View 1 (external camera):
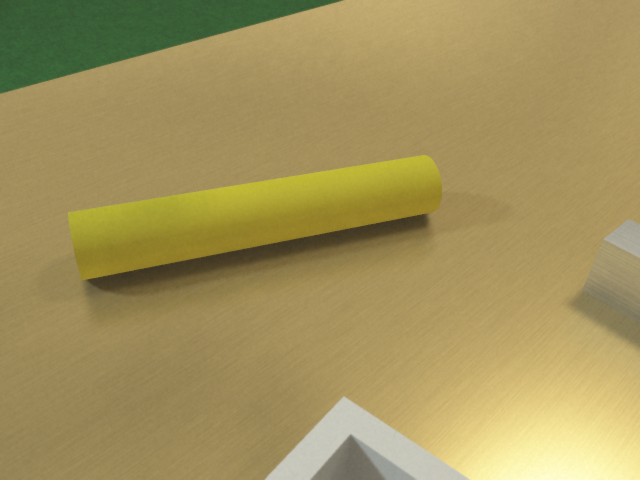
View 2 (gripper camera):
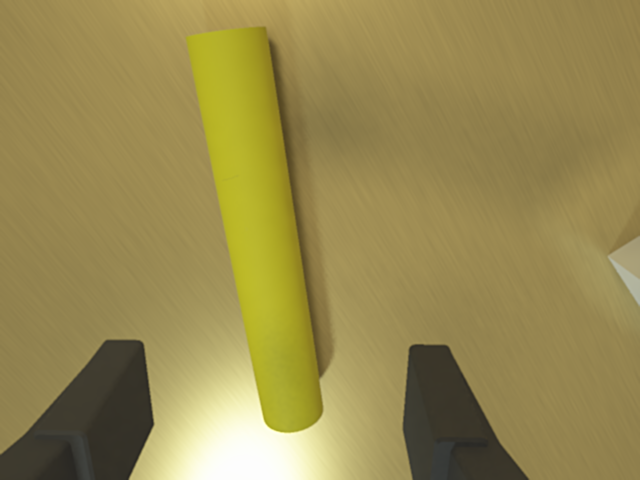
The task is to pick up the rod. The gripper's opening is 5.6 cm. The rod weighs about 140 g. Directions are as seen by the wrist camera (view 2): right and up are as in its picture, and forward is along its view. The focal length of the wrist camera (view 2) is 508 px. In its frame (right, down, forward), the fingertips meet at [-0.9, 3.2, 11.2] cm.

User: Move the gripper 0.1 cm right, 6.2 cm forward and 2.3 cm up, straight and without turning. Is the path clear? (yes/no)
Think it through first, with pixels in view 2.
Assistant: Path of the gripper's tip: [277, 386] to [295, 266]
Height above the table: 14.2 cm to 7.6 cm
Nothing is in the way.
Answer: yes
